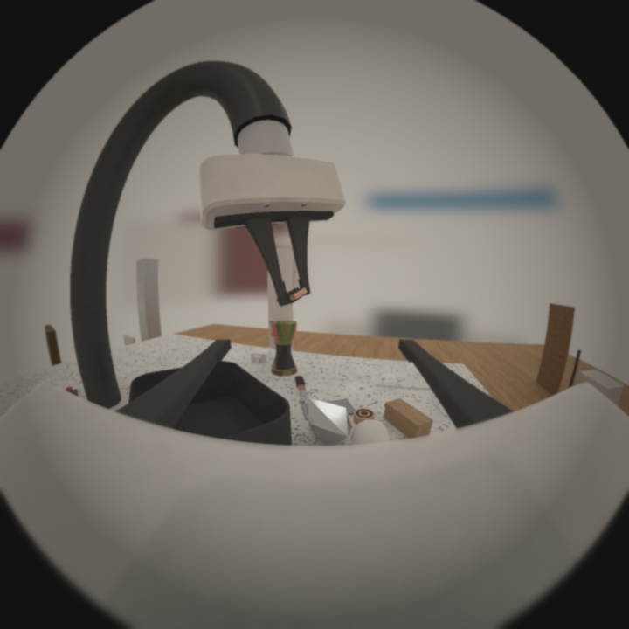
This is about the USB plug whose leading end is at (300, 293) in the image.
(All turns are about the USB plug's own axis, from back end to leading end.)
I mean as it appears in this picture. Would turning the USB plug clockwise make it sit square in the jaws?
yes

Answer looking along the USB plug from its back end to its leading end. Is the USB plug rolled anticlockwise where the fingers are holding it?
no
